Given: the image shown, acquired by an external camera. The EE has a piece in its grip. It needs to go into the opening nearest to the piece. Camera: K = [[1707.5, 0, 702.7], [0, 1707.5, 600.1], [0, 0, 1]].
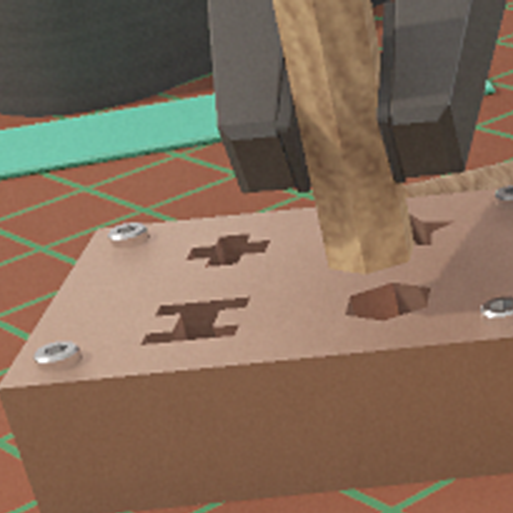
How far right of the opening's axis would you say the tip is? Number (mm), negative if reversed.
-1

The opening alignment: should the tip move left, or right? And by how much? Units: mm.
Right, 1 mm

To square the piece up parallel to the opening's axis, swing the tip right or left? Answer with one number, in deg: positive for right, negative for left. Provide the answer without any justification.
0

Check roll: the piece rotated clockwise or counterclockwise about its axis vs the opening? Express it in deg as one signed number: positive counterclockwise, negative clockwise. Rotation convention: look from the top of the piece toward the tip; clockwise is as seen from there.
-1
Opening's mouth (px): (388, 301)
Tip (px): (372, 256)
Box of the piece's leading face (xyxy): [329, 239, 413, 273]
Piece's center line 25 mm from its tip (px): (328, 33)
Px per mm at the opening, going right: 8.7
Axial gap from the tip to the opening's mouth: 6 mm
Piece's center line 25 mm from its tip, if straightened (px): (326, 34)
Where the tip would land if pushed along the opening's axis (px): (381, 303)
